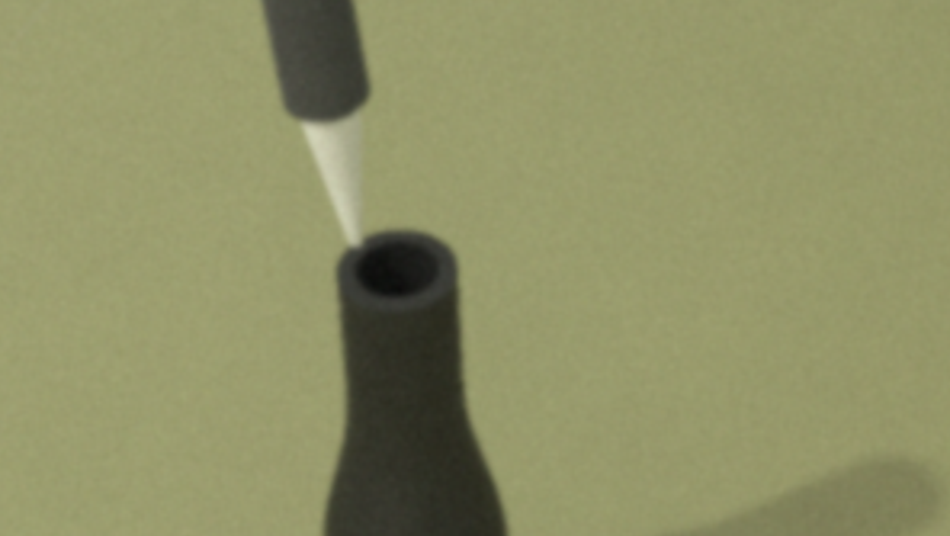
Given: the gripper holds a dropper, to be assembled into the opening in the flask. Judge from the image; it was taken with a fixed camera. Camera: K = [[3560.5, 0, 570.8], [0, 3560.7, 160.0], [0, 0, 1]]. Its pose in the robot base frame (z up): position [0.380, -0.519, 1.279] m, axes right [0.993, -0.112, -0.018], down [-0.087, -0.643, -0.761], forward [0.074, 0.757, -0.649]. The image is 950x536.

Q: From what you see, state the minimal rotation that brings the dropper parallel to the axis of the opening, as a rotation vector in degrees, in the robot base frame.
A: [5, 6, 0]
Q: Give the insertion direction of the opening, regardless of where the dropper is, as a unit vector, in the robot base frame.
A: [0.00, 0.00, -1.00]
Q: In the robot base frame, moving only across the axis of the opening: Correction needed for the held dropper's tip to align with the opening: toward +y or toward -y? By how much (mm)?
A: +y, 16.7 mm
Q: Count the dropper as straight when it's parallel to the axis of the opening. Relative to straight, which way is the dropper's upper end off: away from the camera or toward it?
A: Its upper end is off away from the camera.
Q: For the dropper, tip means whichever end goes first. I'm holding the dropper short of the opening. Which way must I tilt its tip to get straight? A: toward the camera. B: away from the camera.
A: B
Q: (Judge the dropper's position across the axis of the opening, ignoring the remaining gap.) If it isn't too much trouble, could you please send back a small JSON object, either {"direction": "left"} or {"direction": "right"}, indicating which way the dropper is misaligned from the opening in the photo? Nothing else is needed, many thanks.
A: {"direction": "left"}
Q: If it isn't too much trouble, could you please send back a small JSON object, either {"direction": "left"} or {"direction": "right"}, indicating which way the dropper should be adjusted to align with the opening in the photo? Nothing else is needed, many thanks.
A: {"direction": "right"}
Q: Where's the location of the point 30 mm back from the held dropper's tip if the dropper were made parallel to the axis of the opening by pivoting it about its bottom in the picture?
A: (342, 54)
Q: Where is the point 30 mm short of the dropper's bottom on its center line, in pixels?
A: (316, 44)
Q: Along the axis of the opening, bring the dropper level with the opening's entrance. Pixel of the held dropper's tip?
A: (365, 360)
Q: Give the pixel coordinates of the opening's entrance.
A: (397, 269)
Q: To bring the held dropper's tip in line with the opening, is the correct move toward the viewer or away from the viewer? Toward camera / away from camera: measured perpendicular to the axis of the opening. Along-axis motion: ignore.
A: away
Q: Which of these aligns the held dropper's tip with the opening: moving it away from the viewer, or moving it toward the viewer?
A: away
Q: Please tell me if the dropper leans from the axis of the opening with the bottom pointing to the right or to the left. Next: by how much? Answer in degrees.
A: right, 6°
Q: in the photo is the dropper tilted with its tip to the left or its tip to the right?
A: right
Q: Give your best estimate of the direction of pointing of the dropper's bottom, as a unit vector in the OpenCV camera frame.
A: [0.12, 0.80, 0.58]
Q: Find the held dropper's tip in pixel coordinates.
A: (356, 242)
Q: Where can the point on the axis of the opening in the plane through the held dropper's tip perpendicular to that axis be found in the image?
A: (389, 152)
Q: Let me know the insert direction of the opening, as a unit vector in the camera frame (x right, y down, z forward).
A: [0.02, 0.76, 0.65]
